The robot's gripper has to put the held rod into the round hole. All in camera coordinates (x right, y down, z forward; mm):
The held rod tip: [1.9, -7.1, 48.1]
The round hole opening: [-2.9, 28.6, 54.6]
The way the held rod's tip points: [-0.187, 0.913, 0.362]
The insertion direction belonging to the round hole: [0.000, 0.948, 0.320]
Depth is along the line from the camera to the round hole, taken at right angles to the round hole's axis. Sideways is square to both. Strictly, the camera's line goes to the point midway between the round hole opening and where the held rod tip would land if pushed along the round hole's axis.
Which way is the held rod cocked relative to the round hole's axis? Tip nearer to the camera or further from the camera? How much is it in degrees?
further, 3°

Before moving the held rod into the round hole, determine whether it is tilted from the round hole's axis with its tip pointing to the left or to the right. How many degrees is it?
left, 11°

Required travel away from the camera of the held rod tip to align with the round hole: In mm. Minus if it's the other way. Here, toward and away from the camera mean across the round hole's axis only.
-5.2

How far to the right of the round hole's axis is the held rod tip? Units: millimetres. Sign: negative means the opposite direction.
+4.9
